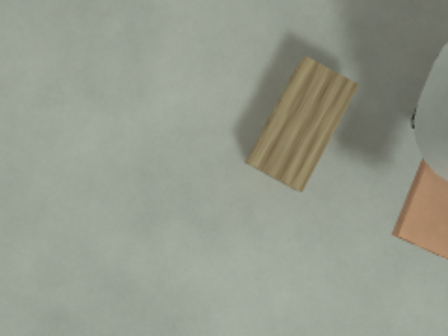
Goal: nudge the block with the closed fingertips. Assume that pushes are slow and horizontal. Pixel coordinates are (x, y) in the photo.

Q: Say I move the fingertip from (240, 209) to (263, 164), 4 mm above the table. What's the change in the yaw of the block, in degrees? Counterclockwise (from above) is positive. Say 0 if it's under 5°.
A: 0
